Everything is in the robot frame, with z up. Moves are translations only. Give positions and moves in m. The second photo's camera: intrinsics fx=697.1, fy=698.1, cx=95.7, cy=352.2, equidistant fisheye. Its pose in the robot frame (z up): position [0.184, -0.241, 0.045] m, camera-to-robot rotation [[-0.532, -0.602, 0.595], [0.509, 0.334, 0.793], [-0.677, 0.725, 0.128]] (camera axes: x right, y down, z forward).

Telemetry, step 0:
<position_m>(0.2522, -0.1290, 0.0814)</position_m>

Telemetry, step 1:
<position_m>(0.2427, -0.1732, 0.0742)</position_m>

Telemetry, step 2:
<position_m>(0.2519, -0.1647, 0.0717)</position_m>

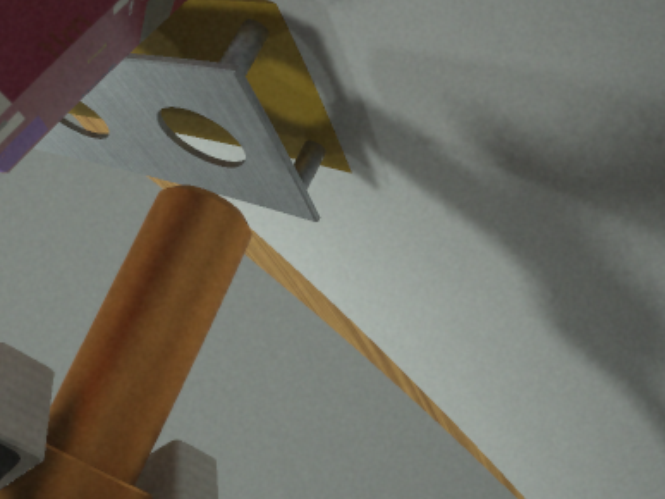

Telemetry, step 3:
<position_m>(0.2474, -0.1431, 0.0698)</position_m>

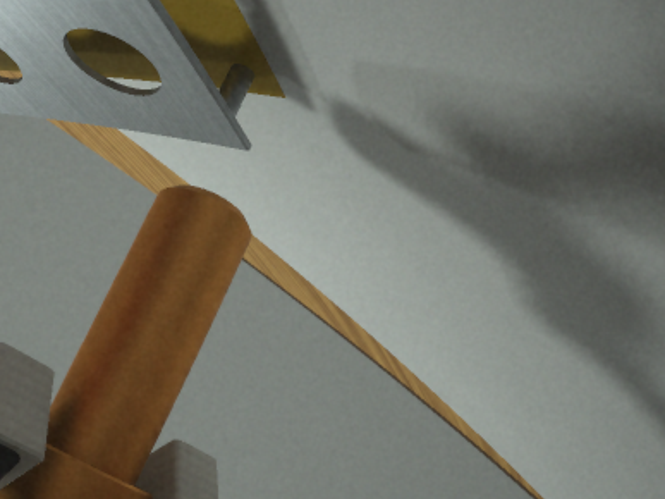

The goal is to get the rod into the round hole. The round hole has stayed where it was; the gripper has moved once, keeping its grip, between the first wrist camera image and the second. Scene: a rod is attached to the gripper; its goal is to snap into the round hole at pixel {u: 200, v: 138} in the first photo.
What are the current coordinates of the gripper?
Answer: (0.2474, -0.1431, 0.0698)
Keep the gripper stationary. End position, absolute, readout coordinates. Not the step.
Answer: (0.2474, -0.1431, 0.0698)
